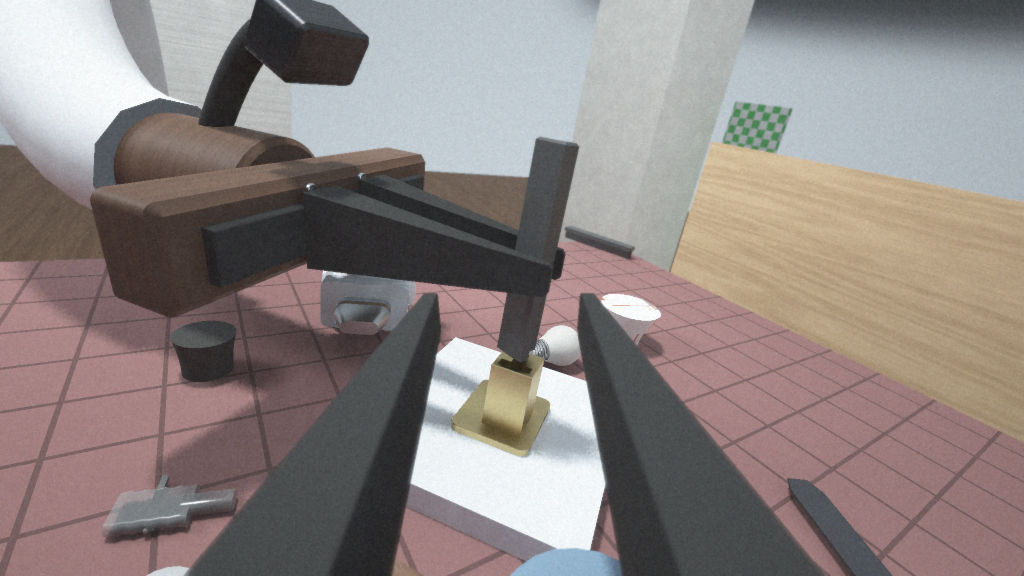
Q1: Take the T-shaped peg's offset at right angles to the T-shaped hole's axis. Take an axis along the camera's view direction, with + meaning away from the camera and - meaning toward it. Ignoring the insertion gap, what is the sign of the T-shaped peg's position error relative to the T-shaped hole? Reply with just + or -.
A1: +
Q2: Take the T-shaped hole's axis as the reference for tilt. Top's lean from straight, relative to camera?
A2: 3° away from the camera.
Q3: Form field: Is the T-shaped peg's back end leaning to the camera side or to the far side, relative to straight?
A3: The back end leans 3° to the far side.
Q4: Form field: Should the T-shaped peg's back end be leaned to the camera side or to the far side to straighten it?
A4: The back end should be leaned 3° to the camera side.
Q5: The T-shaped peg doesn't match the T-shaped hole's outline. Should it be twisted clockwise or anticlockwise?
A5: anticlockwise
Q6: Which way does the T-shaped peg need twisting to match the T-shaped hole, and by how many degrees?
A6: Counterclockwise, 25°
